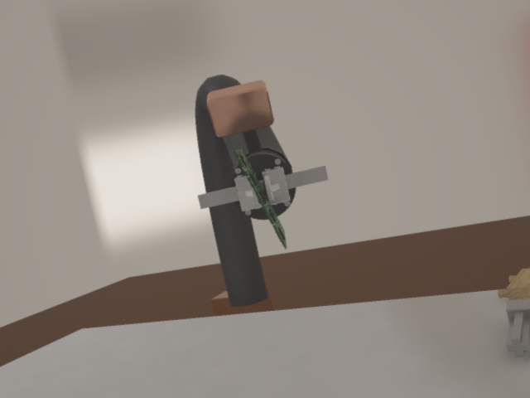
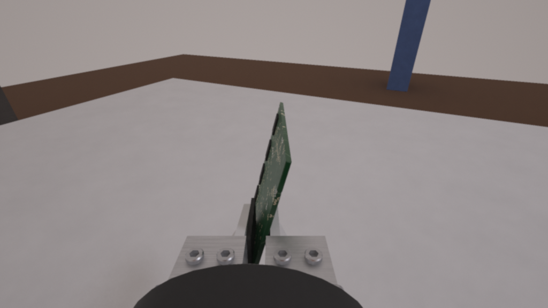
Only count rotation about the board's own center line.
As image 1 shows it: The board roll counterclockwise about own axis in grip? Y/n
Yes
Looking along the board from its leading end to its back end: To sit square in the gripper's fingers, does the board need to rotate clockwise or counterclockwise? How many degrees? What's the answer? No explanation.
Clockwise, 15 deg
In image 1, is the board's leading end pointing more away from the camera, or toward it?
Toward
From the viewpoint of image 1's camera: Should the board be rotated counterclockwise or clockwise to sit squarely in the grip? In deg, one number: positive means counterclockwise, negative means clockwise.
-15
